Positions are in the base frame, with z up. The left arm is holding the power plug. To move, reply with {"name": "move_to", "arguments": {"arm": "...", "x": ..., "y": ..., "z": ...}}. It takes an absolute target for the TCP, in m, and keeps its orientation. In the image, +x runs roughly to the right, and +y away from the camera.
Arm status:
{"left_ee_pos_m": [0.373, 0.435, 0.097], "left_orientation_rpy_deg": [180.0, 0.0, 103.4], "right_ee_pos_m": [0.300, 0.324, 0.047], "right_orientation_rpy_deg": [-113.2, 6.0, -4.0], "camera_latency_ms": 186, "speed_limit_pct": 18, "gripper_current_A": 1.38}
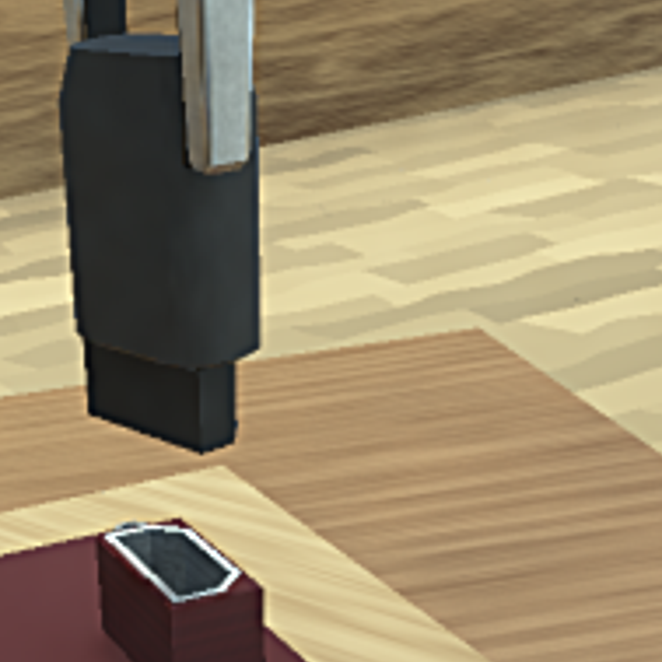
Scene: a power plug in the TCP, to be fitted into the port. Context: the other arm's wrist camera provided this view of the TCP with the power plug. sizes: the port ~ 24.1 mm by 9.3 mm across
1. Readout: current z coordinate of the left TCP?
0.097
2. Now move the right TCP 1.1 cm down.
{"name": "move_to", "arguments": {"arm": "right", "x": 0.300, "y": 0.324, "z": 0.036}}
